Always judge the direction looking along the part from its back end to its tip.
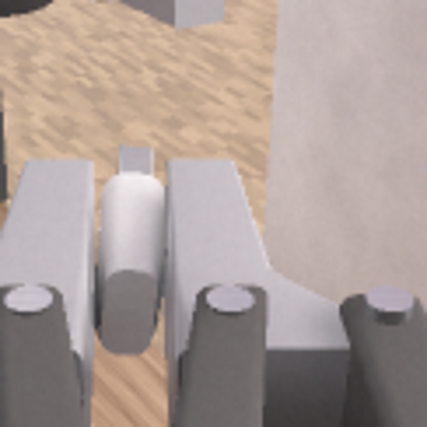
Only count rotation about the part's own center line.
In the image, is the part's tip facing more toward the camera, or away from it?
Away
